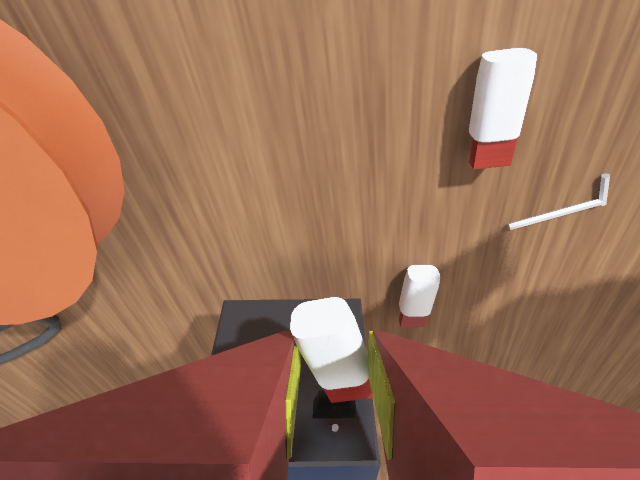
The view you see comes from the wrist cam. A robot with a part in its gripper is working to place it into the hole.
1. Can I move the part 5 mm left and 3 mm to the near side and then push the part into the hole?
No. Tilt the part's rear end 15° right and 3° to the far side, pivoting on its tip. Then make that move, and push it straight in.
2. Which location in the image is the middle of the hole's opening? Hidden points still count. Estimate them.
[334, 403]
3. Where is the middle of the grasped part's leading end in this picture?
[352, 387]
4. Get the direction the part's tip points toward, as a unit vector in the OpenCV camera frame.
[0.27, 0.71, 0.65]
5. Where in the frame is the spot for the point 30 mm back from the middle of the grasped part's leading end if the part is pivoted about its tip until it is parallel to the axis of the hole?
[358, 328]
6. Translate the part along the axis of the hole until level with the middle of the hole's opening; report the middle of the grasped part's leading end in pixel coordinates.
[351, 396]
